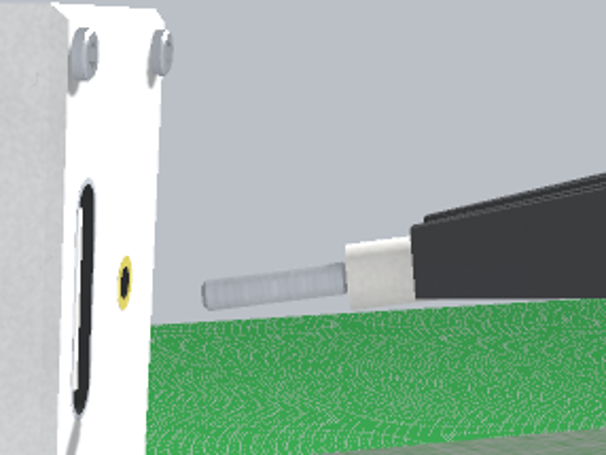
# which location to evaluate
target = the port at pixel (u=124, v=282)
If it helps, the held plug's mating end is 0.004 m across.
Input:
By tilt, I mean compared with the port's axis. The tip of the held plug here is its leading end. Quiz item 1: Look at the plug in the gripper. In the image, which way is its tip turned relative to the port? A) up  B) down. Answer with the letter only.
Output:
B
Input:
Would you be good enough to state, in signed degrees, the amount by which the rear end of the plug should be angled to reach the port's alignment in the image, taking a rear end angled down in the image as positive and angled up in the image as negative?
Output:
+10°
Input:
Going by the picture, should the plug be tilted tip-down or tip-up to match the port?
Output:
tip-up
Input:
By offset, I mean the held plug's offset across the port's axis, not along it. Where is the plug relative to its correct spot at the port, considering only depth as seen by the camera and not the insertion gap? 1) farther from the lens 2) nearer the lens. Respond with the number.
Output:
2
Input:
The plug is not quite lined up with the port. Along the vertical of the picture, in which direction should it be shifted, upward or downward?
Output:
Upward
